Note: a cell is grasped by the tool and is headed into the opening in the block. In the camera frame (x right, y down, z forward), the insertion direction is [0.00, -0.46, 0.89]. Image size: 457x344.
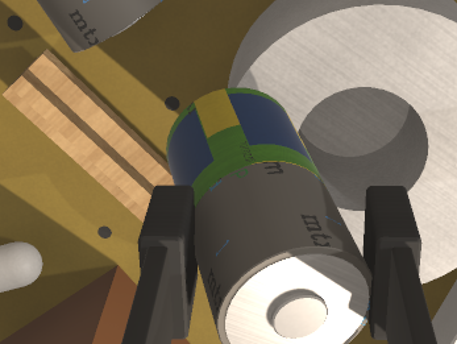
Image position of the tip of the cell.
(230, 144)
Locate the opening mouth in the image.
(361, 151)
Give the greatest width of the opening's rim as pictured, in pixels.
134
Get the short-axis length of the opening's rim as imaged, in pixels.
122
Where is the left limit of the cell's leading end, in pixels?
(166, 156)
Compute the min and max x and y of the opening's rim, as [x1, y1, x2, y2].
[294, 87, 428, 210]
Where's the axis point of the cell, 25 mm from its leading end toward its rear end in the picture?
(260, 218)
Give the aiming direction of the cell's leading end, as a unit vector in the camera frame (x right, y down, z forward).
[-0.26, -0.59, 0.76]
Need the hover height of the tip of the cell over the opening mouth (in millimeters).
8.1
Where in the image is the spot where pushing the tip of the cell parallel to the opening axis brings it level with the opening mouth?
(232, 129)
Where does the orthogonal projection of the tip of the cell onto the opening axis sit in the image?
(364, 166)
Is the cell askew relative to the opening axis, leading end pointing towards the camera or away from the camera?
towards
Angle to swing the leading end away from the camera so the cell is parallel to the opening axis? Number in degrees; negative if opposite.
+11
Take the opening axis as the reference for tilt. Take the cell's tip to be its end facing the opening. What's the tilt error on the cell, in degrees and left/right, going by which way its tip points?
14° left
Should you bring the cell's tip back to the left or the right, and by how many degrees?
The right, 14°
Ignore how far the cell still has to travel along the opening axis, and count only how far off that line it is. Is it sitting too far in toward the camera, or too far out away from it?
Too far in toward the camera
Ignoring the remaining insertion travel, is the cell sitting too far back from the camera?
No.
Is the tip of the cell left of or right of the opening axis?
left
